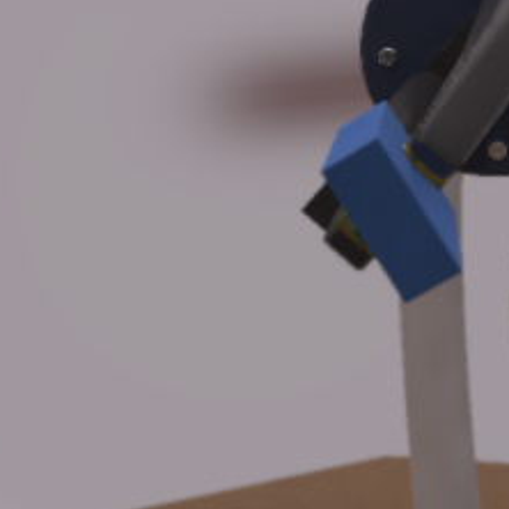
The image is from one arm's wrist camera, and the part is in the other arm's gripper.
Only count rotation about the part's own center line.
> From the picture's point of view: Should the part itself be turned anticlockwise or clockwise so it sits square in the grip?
Anticlockwise
